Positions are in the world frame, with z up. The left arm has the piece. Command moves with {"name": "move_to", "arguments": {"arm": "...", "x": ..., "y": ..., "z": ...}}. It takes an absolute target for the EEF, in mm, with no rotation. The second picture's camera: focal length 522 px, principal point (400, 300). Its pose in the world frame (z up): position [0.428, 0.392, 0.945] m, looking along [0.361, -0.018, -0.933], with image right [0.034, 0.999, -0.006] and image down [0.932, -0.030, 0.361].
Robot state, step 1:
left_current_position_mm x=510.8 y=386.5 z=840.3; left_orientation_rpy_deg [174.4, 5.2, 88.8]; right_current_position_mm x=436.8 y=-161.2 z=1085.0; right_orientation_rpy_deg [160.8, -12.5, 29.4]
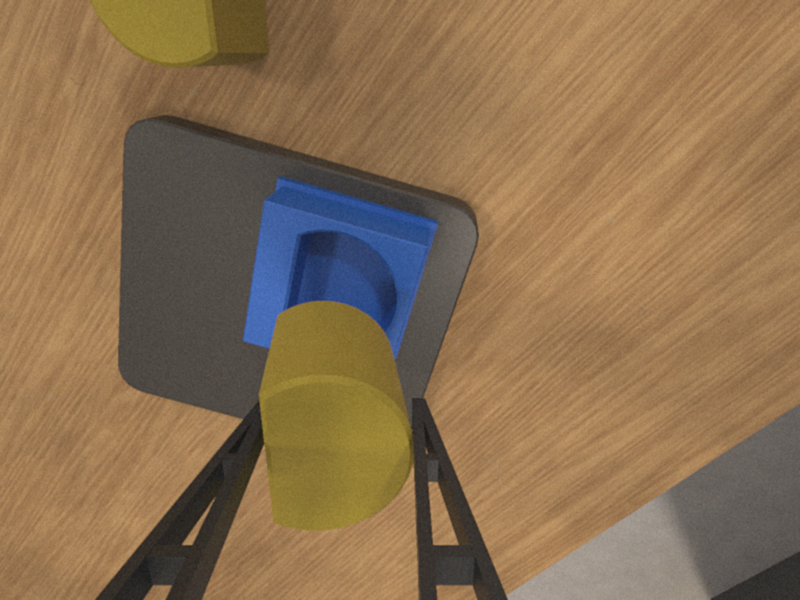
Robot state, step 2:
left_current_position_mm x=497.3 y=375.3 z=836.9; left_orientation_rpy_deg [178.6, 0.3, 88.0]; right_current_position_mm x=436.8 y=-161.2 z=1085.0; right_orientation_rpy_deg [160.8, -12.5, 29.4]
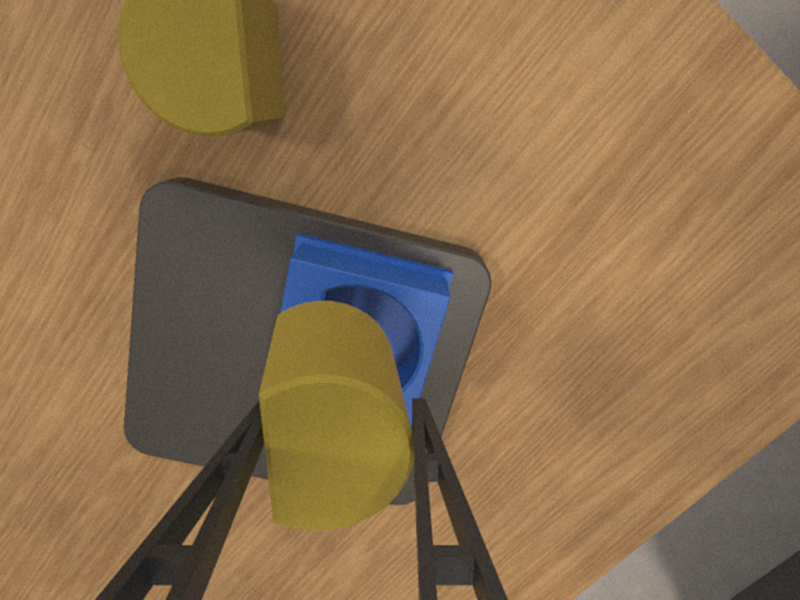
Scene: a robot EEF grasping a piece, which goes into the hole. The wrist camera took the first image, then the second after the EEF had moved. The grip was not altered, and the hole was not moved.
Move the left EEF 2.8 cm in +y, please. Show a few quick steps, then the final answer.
Now at x=497.3 y=375.3 z=836.9
Move by x=0.0 y=28.0 z=0.0
x: 497.3 + 0.0 = 497.3
y: 375.3 + 28.0 = 403.3
z: 836.9 + 0.0 = 836.9
So: {"name": "move_to", "arguments": {"arm": "left", "x": 497.3, "y": 403.3, "z": 836.9}}
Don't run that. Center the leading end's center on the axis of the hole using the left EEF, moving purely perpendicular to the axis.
{"name": "move_to", "arguments": {"arm": "left", "x": 501.6, "y": 382.3, "z": 836.9}}
